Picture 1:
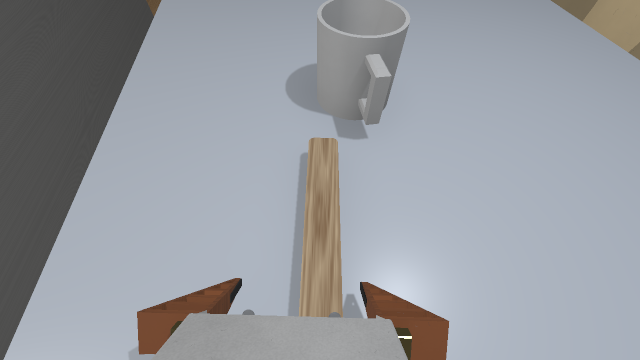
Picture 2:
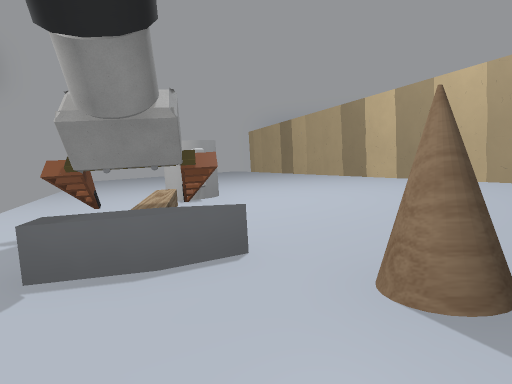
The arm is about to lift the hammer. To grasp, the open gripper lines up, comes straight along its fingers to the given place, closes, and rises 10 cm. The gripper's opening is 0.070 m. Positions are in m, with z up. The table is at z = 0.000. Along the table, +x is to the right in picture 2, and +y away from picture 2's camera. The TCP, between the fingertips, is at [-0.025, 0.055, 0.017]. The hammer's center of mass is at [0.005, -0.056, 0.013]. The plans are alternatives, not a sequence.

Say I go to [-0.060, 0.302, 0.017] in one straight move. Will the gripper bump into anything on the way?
Yes.

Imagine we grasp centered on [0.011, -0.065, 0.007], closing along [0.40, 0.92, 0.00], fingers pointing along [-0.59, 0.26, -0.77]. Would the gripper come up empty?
No.

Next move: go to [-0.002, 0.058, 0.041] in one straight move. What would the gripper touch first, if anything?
Nothing

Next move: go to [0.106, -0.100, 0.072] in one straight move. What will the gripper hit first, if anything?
Nothing
